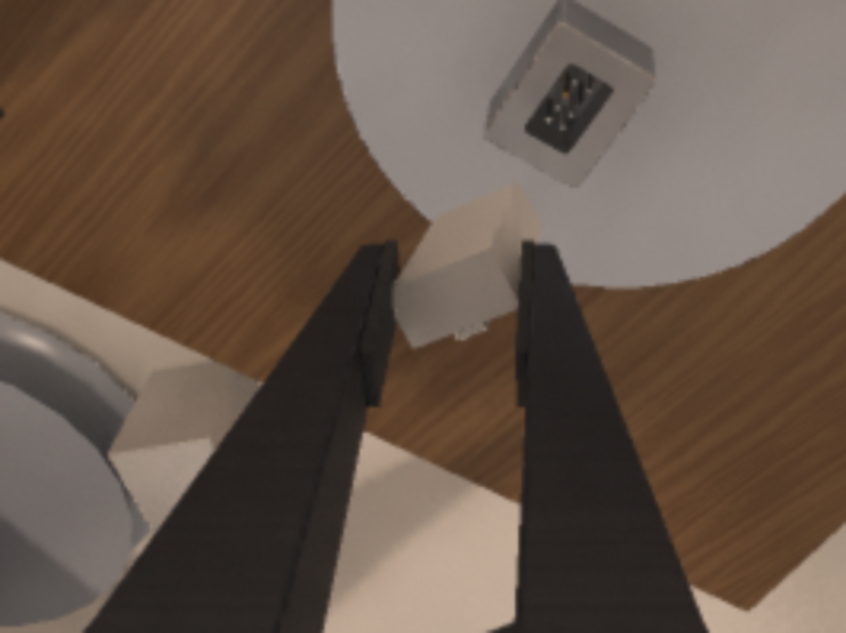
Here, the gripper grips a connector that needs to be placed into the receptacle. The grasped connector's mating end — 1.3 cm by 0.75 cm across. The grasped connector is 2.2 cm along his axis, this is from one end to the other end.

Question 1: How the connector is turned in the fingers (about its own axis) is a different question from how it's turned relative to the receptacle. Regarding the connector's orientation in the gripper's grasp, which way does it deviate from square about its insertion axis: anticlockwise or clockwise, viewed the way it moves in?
Anticlockwise

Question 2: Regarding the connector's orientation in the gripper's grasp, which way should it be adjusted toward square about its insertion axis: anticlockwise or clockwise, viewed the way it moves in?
Clockwise

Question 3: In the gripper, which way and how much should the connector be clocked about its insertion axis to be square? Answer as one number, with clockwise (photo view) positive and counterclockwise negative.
26°

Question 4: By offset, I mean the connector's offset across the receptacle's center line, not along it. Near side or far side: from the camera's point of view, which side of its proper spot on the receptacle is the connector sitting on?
Far side

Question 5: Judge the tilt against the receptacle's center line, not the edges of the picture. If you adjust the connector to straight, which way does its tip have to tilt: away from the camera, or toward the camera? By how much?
Toward the camera, 7 degrees

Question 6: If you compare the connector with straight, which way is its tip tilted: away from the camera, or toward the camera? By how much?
Away from the camera, 7 degrees

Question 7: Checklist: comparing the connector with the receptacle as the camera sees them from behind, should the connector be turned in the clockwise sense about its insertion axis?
No

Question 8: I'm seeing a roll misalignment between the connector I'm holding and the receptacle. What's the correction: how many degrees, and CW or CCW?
31° CCW

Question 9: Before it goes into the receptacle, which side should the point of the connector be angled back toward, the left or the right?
It should be angled back toward the left.

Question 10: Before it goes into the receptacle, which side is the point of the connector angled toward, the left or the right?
It's angled toward the right.

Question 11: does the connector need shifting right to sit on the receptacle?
yes

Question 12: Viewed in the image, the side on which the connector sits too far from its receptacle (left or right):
Left
